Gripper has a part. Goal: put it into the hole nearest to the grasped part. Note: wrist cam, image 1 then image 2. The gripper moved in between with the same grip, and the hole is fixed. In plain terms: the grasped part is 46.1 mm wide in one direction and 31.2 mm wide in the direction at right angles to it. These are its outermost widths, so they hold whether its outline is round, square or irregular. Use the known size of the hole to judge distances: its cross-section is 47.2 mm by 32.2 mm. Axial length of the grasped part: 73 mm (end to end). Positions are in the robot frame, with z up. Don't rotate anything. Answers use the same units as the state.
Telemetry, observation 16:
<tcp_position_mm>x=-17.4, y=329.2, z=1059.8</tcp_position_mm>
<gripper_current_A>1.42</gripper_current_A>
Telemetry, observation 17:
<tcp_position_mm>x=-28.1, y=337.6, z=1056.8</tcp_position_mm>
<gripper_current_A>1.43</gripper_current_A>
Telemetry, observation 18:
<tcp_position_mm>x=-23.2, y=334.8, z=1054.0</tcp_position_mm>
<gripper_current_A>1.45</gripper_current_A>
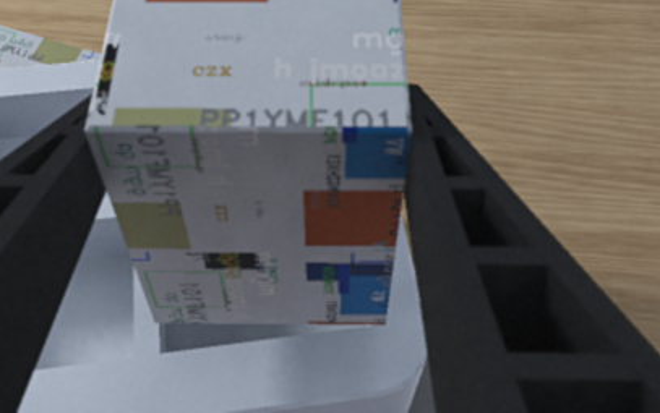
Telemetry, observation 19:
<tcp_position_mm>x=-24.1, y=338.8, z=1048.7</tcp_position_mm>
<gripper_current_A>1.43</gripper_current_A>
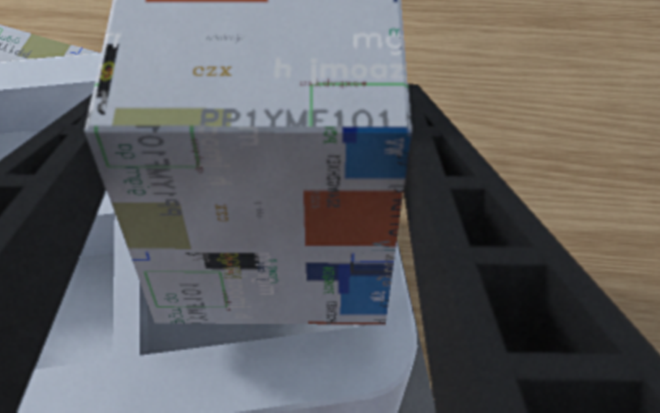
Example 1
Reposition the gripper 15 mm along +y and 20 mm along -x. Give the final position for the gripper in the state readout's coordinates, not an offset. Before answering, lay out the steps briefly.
Now at x=-24.1, y=338.8, z=1048.7
Move by x=-20.0, y=15.0, z=0.0
x: -24.1 - 20.0 = -44.1
y: 338.8 + 15.0 = 353.8
z: 1048.7 + 0.0 = 1048.7
So: x=-44.1, y=353.8, z=1048.7
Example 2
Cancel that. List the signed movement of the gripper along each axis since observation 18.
x=-0.9, y=4.0, z=-5.3
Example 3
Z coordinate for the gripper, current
1048.7 mm
